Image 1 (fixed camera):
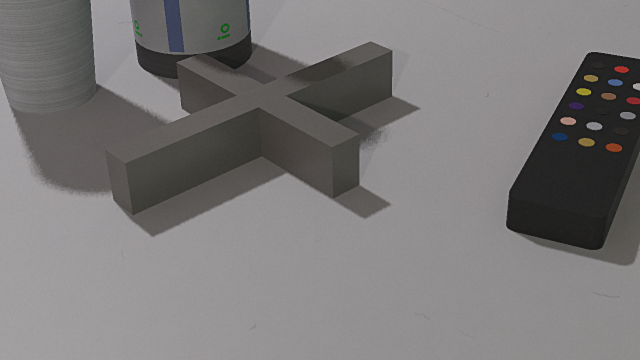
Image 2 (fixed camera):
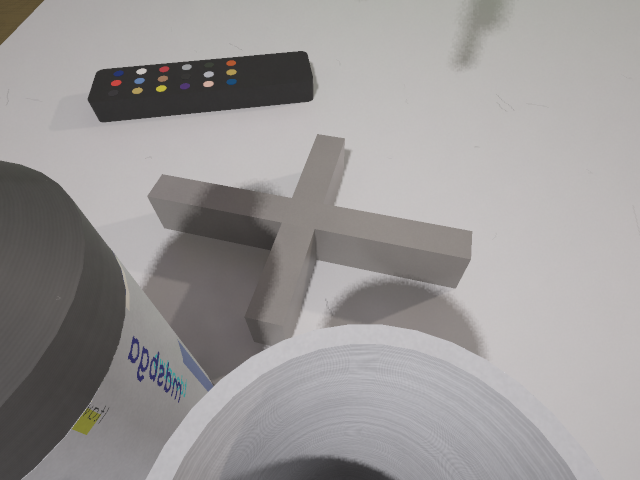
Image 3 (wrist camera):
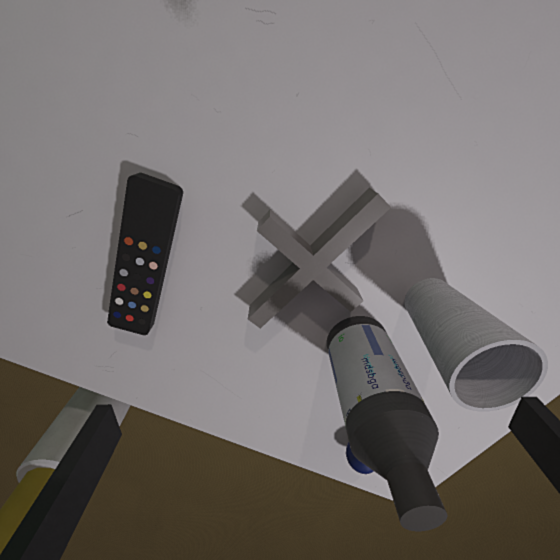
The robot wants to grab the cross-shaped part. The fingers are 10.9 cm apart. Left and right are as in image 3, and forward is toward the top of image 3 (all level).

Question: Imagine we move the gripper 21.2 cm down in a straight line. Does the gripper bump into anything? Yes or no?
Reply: Yes
